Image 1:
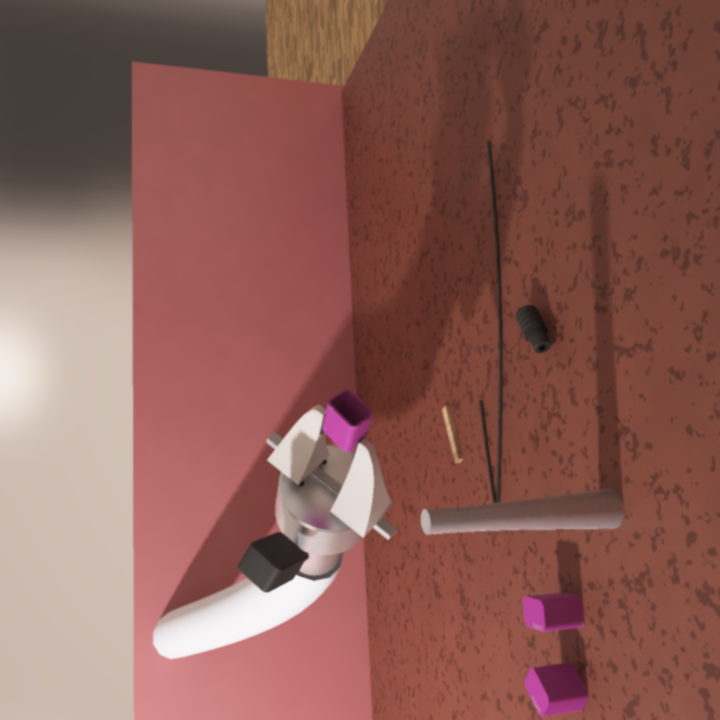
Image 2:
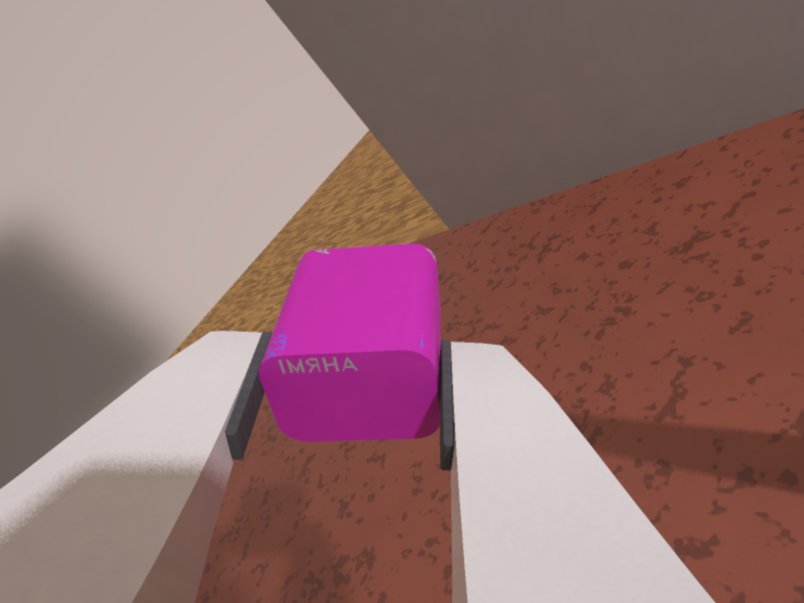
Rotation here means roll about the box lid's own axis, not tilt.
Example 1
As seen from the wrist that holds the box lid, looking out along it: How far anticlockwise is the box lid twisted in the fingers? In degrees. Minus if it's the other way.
8
